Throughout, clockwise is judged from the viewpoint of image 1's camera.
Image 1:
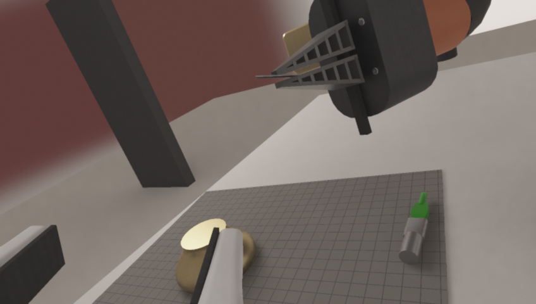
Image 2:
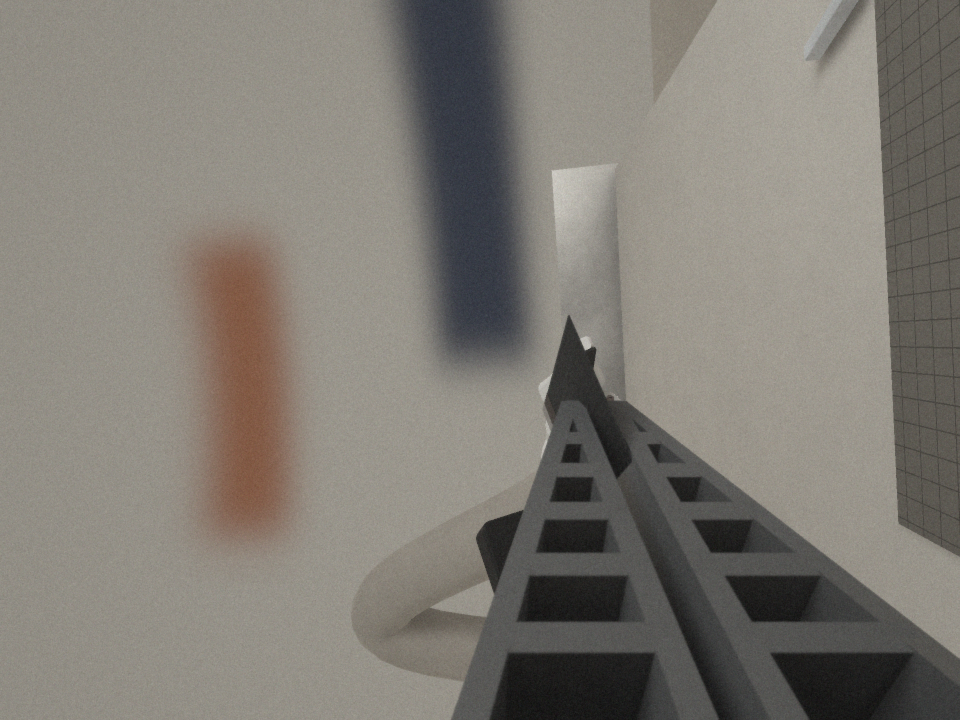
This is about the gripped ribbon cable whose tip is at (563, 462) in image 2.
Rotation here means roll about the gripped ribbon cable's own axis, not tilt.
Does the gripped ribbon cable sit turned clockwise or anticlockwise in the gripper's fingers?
clockwise
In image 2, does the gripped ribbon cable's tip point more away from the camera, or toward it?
away
